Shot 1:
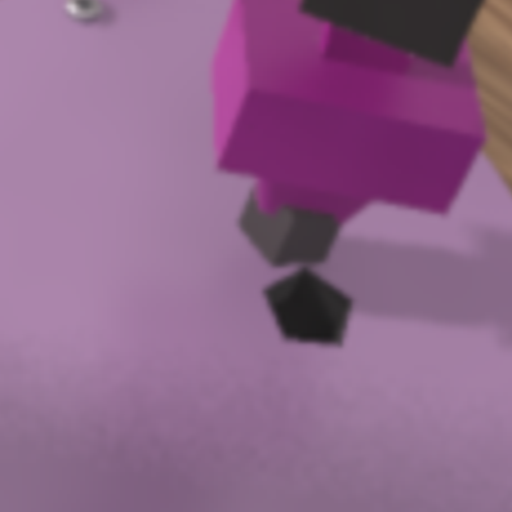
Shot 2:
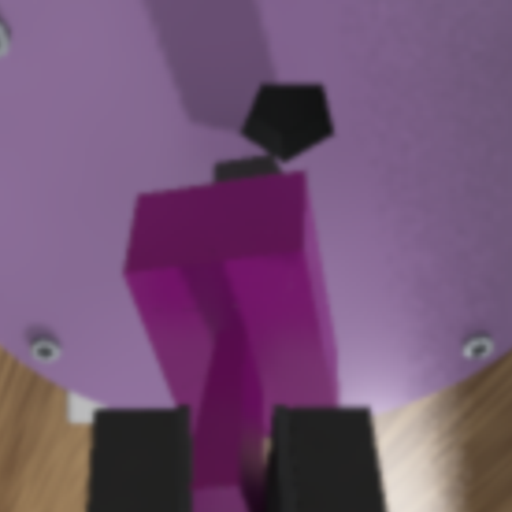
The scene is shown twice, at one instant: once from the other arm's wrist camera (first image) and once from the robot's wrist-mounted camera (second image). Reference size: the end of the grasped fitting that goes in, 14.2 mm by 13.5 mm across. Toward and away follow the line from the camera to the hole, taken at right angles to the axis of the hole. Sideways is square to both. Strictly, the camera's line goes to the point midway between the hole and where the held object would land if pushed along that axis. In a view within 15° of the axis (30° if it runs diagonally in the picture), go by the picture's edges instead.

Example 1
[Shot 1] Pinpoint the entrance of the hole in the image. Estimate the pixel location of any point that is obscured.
(309, 308)

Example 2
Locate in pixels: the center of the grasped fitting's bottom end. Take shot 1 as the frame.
(283, 235)

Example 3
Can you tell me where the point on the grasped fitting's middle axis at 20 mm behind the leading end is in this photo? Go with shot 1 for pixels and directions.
(327, 138)

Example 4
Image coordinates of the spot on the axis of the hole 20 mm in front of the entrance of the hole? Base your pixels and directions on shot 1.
(353, 224)

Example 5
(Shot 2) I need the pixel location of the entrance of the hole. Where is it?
(288, 120)

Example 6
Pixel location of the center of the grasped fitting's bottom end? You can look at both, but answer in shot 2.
(251, 189)

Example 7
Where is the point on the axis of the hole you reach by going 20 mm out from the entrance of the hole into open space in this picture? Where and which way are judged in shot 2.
(299, 205)

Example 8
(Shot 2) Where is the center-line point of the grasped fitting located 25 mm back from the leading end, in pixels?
(244, 305)

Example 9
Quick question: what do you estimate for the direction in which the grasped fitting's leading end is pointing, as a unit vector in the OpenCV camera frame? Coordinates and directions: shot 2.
[0.06, -0.79, 0.61]

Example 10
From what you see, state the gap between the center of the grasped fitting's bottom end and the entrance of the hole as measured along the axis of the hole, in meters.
0.0065

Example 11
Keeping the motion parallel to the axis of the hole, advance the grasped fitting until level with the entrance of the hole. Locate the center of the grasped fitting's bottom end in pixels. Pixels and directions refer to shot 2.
(249, 163)

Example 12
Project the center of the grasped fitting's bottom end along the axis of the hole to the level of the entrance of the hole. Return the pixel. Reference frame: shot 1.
(270, 262)

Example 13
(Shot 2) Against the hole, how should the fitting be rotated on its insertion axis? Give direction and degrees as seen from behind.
Clockwise 14°

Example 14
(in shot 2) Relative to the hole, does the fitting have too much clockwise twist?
No.

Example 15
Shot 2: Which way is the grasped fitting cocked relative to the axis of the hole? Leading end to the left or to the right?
Right

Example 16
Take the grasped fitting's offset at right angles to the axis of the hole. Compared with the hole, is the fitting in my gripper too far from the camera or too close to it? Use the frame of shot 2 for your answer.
It's too far from the camera.

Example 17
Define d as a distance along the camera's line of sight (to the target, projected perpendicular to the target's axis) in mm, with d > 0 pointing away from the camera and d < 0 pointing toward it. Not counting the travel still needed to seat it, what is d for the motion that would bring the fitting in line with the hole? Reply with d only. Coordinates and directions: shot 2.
-6.7
